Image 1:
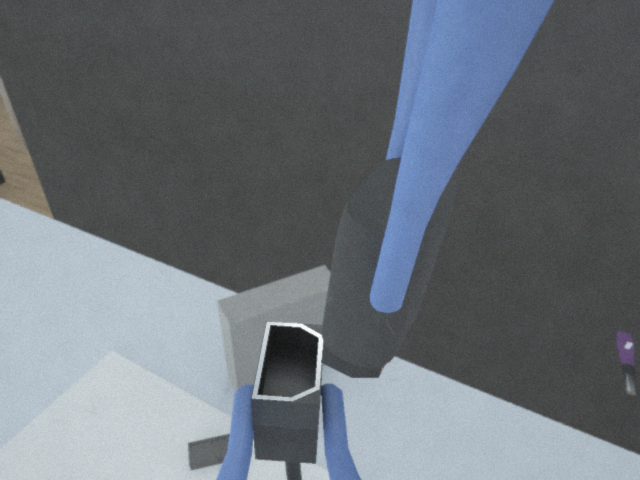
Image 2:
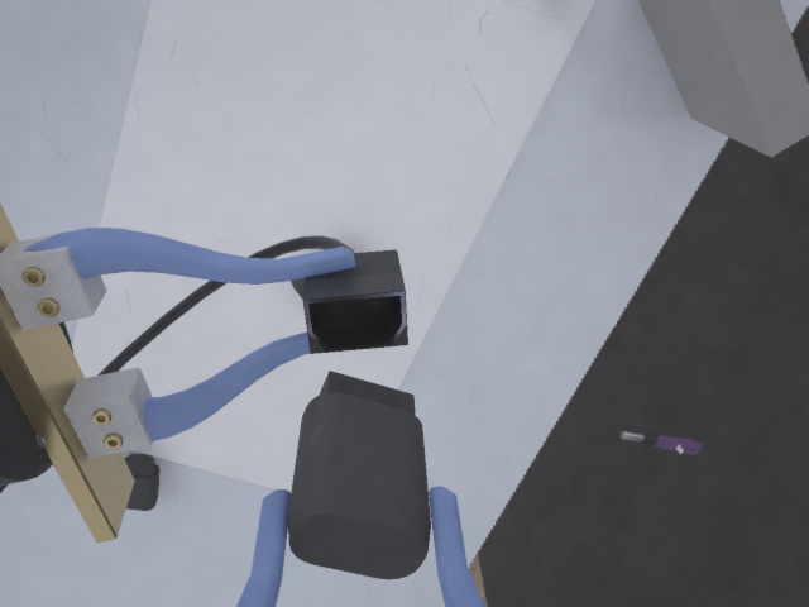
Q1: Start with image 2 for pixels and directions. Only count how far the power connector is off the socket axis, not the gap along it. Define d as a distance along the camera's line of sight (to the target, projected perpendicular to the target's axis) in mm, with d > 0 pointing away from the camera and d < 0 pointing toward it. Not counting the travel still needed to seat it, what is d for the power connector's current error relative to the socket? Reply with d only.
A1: 17
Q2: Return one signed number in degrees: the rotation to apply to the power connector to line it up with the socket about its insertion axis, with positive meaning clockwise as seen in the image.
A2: -24
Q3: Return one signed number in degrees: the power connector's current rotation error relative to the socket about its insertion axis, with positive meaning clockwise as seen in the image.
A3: 24
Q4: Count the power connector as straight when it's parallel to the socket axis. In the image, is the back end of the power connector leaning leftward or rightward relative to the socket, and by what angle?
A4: Leftward, 3°
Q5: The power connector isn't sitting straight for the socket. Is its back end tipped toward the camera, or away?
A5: Away
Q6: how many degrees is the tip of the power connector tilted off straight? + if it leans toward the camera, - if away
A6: +4°
